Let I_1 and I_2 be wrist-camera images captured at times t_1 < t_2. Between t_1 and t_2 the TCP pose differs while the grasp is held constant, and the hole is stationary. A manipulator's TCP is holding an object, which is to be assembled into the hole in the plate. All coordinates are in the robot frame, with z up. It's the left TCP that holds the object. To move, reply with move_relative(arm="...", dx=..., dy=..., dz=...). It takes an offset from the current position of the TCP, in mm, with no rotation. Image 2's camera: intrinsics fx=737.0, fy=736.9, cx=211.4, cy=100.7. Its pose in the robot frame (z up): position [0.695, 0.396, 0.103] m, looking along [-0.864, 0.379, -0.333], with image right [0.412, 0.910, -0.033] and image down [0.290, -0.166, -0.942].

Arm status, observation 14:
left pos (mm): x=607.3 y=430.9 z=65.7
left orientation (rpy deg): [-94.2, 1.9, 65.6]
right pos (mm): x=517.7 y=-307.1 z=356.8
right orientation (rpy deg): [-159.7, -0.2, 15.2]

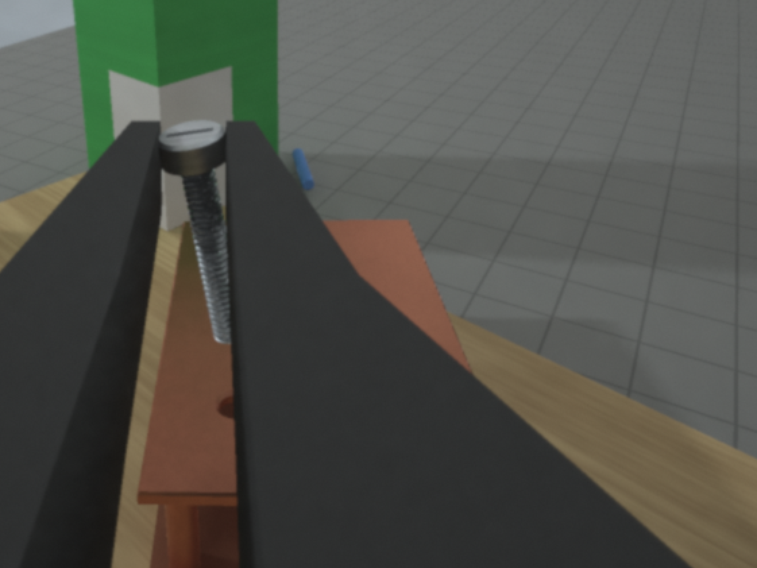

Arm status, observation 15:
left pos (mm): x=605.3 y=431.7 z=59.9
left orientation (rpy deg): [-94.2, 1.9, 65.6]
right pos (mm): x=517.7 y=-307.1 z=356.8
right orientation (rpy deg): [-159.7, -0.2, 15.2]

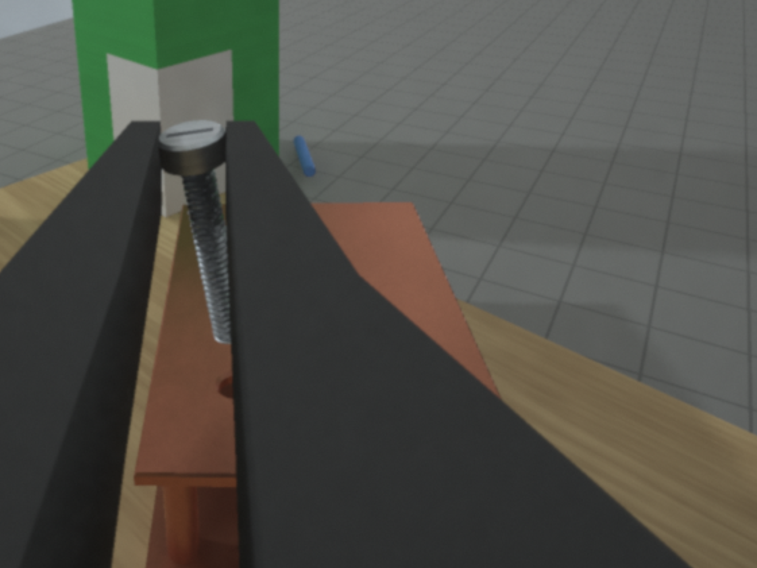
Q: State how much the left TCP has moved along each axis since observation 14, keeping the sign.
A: x=-2.0 y=0.8 z=-5.8
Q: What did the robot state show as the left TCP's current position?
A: x=605.3 y=431.7 z=59.9
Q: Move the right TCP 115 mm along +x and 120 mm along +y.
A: move_relative(arm="right", dx=115.0, dy=120.0, dz=0.0)
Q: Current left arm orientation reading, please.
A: [-94.2, 1.9, 65.6]
